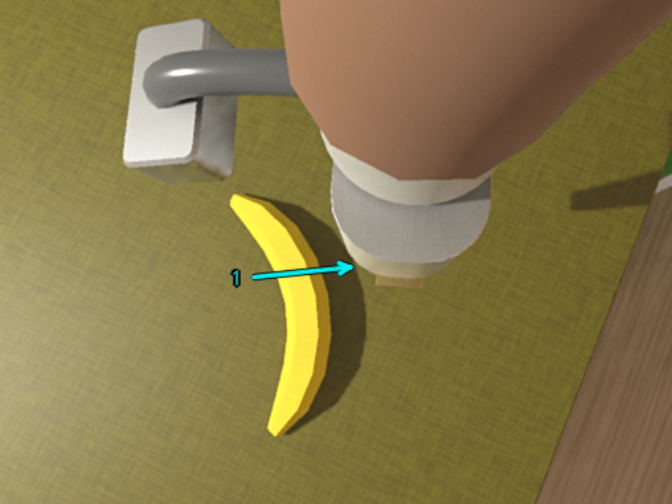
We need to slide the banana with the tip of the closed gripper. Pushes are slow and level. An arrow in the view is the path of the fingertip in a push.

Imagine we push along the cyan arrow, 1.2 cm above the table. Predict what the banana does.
It slides, and turns clockwise by about 40° (seen from above).
